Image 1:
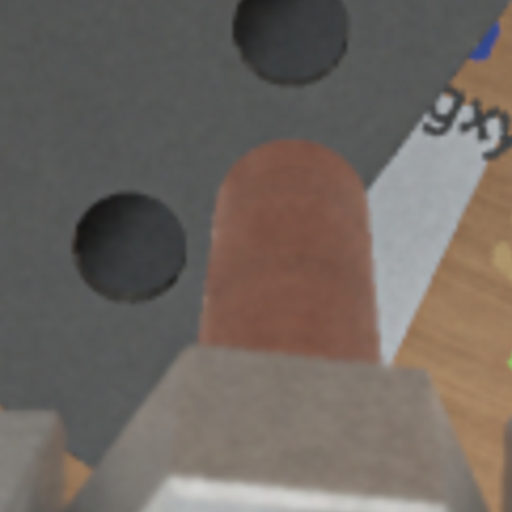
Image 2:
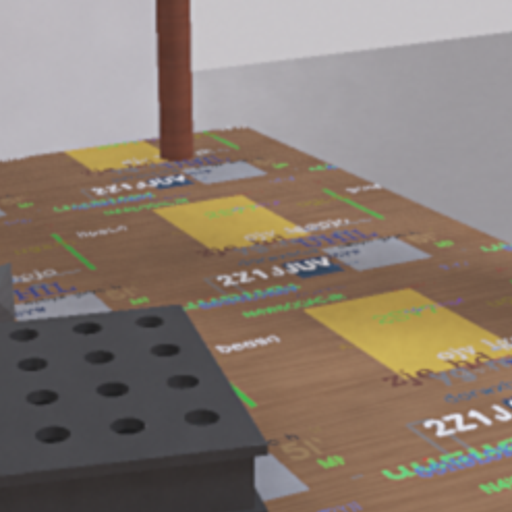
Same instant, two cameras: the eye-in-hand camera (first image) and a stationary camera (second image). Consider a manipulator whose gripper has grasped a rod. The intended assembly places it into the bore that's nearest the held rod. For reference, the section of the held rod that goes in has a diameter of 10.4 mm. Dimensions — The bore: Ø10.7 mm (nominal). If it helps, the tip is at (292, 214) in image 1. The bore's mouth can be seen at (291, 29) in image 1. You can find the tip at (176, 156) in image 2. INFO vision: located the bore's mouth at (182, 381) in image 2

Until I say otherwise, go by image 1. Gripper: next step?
It's lined up and straight, so guide it straight in.
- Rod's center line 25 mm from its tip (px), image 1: (290, 312)
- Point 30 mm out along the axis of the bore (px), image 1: (291, 91)
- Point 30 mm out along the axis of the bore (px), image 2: (180, 294)
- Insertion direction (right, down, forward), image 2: [0.05, 0.95, 0.30]
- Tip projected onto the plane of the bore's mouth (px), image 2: (182, 381)
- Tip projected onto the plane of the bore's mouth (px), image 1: (291, 28)
